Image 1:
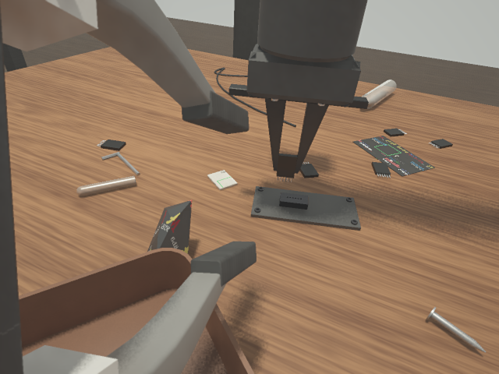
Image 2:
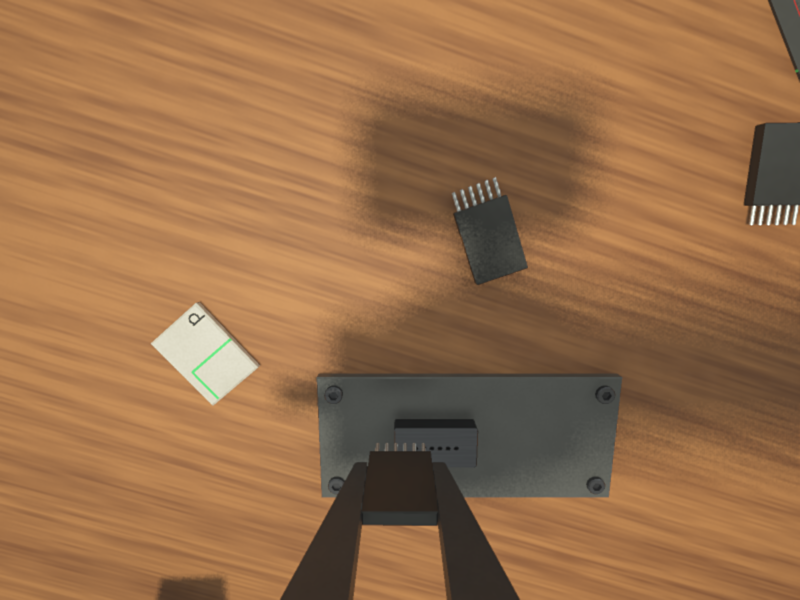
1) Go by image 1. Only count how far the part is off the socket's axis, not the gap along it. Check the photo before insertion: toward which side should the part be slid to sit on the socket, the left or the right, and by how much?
The right, 11.8 mm
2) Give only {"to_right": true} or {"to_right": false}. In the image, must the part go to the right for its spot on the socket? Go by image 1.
{"to_right": true}
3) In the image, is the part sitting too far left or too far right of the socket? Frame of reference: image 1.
Left
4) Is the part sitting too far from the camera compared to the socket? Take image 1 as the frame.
Yes
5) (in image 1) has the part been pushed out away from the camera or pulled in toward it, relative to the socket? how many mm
pushed out away from the camera, 7.5 mm
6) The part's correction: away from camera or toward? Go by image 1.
Toward the camera.
